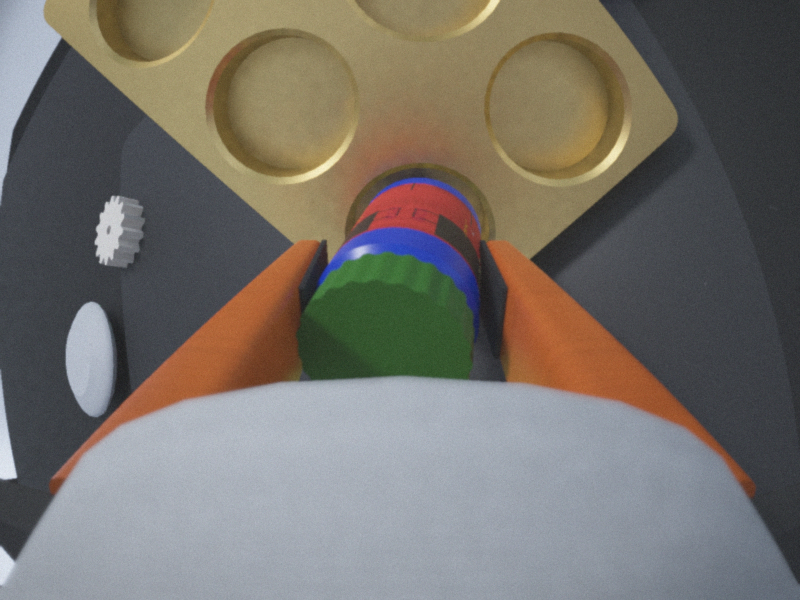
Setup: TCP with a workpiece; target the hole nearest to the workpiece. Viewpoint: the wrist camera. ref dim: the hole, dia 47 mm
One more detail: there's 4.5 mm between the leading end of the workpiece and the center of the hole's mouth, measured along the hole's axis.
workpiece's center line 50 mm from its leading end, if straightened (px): [429, 310]
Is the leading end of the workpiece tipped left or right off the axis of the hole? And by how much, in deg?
right, 9 degrees
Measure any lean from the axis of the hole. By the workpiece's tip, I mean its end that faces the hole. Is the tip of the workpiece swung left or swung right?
It's swung right.
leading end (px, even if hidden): [421, 233]
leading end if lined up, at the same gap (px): [421, 242]
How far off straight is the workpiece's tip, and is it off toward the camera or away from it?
2°, toward the camera
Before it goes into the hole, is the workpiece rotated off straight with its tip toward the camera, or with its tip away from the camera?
It's rotated with its tip toward the camera.
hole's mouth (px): [420, 237]
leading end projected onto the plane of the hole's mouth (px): [421, 228]
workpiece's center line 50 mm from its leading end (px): [394, 317]
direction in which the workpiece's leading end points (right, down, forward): [0.17, -0.50, 0.85]
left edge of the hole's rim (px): [351, 245]
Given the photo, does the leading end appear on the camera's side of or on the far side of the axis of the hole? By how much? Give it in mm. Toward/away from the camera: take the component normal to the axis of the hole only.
camera's side, 3.2 mm
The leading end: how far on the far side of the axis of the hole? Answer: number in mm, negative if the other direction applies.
-3.2
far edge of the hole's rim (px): [426, 299]
